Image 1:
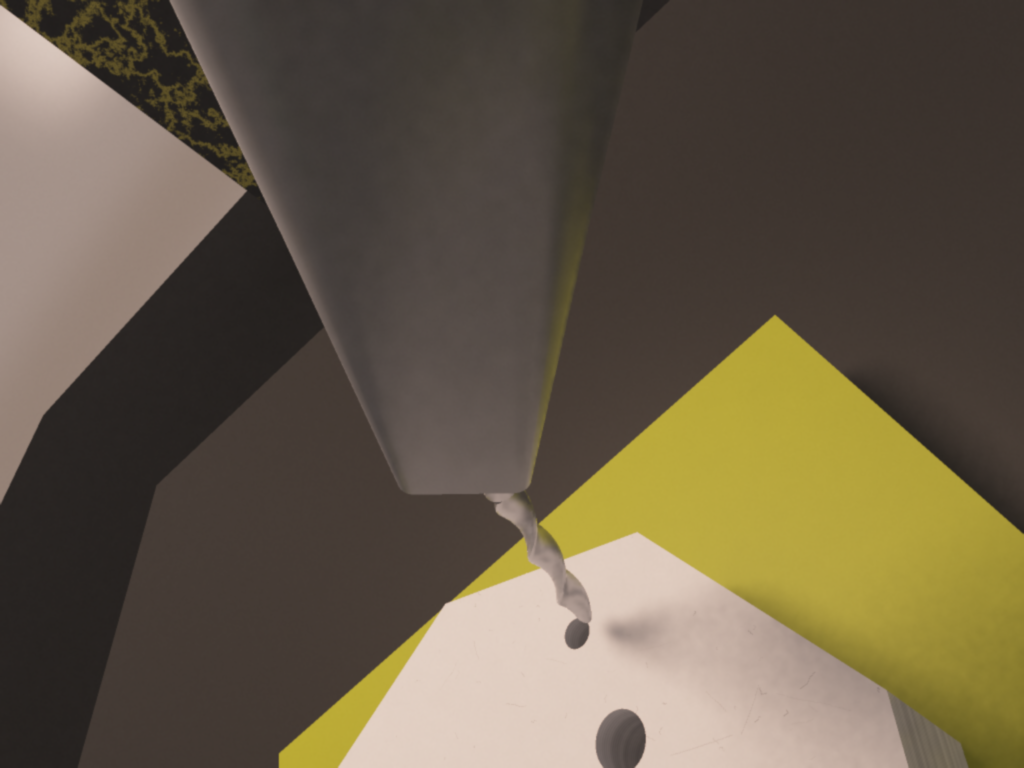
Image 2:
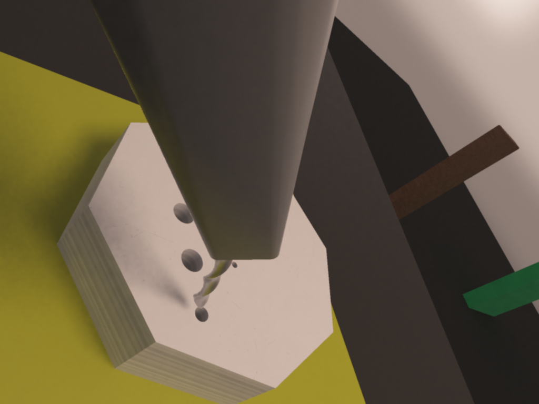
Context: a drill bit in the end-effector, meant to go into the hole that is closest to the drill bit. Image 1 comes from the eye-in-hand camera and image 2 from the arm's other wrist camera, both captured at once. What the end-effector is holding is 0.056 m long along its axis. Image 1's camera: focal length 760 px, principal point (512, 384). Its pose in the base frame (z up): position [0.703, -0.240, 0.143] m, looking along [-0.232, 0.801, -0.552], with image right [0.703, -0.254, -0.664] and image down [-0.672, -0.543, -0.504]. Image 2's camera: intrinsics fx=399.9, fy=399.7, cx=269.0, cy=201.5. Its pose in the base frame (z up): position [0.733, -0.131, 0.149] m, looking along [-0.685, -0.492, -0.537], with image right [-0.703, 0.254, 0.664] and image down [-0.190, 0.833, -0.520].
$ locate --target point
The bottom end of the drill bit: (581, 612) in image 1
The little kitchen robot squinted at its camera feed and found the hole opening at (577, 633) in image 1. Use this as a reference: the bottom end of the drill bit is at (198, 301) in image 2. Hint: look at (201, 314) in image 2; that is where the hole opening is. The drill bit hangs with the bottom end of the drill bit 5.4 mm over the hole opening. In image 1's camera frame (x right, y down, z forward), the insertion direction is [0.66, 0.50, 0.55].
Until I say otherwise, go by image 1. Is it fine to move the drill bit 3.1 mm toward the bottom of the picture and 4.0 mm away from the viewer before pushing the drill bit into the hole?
Not yet. Swing the drill bit's back end 16° toward the bottom of the picture and 13° away from the viewer, pivoting on its leading end. Then make that move, and push it straight in.
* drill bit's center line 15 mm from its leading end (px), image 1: (547, 558)
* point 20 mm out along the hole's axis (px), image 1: (490, 588)
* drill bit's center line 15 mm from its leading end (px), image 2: (211, 279)
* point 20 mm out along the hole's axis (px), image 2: (242, 288)
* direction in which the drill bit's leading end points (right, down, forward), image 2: [-0.37, 0.59, 0.72]
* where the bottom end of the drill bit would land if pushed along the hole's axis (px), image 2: (188, 308)
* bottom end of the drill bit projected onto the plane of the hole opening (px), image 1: (602, 624)
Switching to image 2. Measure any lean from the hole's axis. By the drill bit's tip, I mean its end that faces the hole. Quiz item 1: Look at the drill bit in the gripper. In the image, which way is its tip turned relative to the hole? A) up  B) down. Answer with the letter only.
B
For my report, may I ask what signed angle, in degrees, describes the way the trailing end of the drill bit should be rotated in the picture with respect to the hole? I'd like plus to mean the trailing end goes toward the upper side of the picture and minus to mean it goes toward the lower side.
-11°
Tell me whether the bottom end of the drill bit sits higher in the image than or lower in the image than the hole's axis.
higher
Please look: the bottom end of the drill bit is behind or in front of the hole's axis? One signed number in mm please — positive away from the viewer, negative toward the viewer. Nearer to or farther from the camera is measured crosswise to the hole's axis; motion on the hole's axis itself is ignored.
-3.4
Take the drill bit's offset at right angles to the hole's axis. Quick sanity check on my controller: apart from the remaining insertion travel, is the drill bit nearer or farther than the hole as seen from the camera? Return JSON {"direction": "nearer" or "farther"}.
{"direction": "nearer"}
